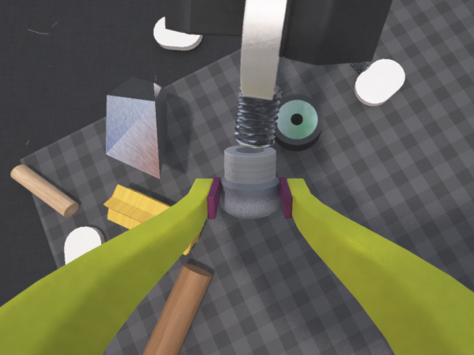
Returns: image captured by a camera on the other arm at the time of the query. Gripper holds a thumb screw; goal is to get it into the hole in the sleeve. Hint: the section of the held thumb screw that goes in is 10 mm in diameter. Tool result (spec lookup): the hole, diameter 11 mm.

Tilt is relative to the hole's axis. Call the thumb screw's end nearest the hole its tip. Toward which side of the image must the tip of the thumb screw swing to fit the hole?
Right
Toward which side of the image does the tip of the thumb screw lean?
Left
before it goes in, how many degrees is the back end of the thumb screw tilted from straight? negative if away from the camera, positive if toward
+10.2°
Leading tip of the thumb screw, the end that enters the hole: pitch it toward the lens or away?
Toward the lens
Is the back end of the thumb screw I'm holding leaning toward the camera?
Yes.
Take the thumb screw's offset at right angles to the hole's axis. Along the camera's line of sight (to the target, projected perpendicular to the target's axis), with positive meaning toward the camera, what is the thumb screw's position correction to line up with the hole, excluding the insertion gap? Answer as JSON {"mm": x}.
{"mm": -43.8}
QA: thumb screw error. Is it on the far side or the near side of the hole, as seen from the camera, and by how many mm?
Near side, 43.8 mm
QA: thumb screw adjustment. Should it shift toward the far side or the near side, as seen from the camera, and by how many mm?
Far side, 43.8 mm
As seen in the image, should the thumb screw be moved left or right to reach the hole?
Left
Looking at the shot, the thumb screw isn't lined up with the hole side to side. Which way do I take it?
Left
